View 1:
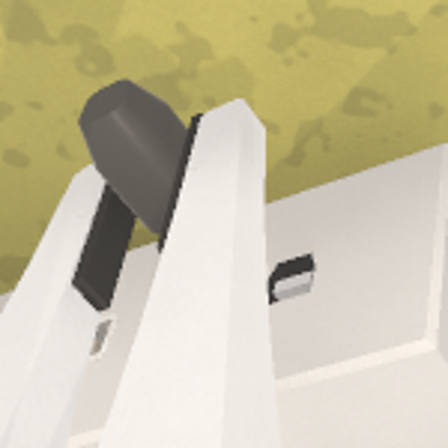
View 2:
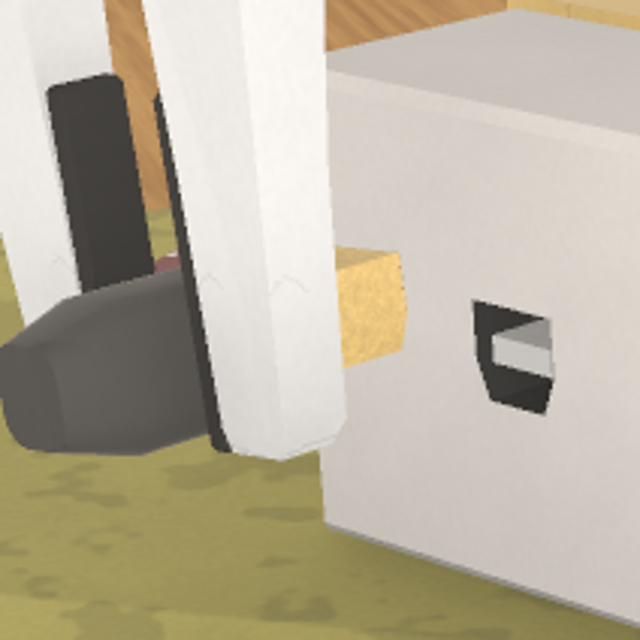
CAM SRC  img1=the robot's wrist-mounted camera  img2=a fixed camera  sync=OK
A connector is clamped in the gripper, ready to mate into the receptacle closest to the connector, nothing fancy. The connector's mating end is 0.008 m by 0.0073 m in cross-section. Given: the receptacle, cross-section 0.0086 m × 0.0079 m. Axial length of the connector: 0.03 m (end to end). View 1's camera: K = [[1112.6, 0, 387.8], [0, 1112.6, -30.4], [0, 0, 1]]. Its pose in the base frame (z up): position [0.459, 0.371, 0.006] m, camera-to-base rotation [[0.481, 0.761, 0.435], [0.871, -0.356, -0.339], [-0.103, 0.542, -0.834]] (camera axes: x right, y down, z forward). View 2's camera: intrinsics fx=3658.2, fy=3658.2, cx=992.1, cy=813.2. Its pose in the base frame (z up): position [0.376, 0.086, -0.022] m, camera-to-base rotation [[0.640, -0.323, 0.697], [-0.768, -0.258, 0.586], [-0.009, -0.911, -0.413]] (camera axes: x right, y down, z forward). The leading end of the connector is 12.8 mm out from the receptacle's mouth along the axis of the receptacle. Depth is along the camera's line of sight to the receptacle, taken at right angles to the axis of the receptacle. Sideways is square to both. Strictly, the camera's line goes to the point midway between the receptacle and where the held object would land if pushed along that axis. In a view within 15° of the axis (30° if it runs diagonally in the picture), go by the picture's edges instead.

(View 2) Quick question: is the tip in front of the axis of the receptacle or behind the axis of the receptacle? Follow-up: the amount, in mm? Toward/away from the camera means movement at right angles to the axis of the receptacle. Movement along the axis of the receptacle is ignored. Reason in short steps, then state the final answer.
View 2: tip at [372, 297], receptacle at [514, 359]
View 1: tip at [235, 260], receptacle at [289, 278]
Let g be the gap along the axis, d the offset away from view 2's camera, and s the offset downward in view 2
s ≈ -7.4 mm
In view 2 it looks 8.4 mm out along the axis: 0.77 g + 0.64 d + 0.01 s = 8.4
In view 1 it looks -4.1 mm across the axis (right is positive): 0.96 d + 0.27 s = -4.1
Solving: g = 12.8 mm, d = -2.2 mm
Answer: in front, 2.2 mm

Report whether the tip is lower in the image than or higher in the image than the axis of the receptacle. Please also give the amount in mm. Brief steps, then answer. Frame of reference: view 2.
Tip at [372, 297], receptacle at [514, 359]
Gap along the axis ≈ 12.8 mm
Pushed straight in, it lands at [500, 259]
Its miss has a component of 99.3 px toward the top of the picture
Scale that way ≈ 13.36 px/mm
Offset = 99.3 / 13.36 = 7.4 mm
Answer: higher, 7.4 mm
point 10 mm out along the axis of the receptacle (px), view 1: [253, 233]
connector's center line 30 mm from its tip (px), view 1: [105, 103]
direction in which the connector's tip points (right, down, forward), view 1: [0.48, 0.76, 0.43]
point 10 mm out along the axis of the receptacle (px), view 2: [416, 390]
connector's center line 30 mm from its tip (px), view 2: [34, 397]
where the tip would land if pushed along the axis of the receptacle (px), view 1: [284, 319]

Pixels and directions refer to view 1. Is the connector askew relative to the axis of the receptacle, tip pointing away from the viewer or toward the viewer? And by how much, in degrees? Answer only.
0°
